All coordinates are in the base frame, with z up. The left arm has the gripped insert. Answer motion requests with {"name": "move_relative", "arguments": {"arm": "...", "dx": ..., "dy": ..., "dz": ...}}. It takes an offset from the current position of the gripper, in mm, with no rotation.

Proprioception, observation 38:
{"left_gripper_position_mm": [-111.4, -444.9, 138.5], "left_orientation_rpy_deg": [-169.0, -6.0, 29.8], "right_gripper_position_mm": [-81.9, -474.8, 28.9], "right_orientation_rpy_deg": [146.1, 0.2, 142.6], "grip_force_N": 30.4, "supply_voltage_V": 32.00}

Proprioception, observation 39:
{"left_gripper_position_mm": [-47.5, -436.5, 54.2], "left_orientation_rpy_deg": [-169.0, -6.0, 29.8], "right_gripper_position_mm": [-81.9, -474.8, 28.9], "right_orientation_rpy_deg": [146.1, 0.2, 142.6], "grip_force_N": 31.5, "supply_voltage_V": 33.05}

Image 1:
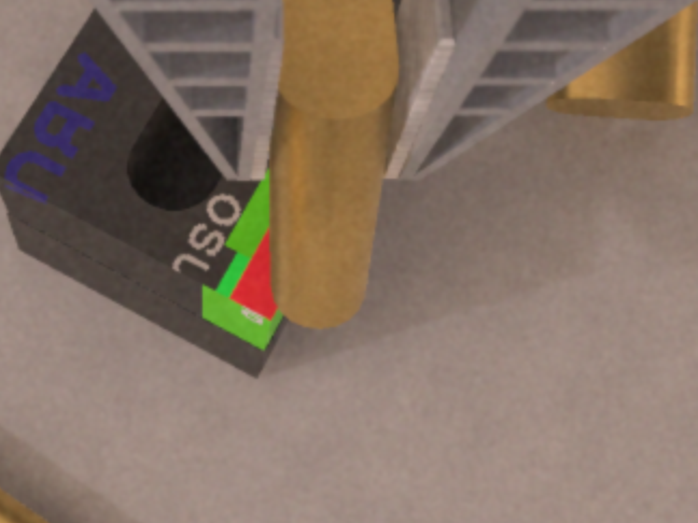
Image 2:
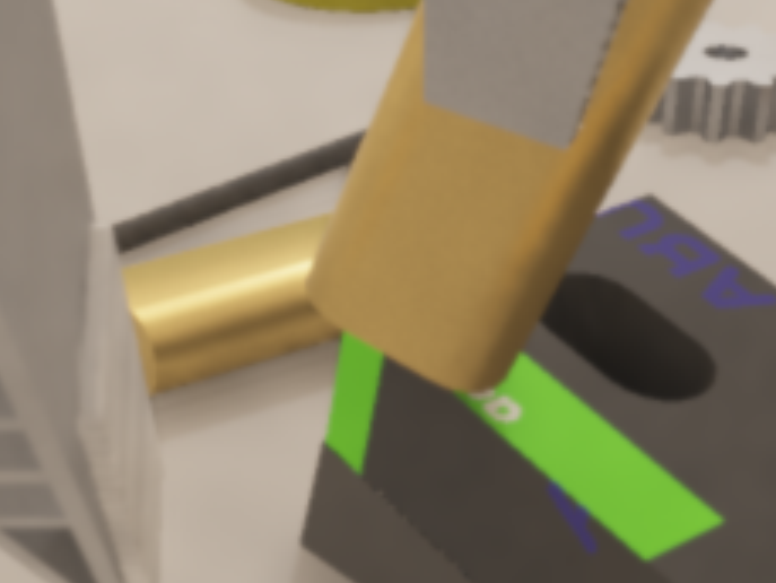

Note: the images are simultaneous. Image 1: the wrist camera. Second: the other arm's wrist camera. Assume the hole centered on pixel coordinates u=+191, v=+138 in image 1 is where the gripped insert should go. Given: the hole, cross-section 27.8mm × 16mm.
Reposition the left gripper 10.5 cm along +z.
{"name": "move_relative", "arguments": {"arm": "left", "dx": 0.0, "dy": 0.0, "dz": 105.0}}
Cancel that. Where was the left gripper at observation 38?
[-111.4, -444.9, 138.5]
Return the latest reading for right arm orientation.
[146.1, 0.2, 142.6]
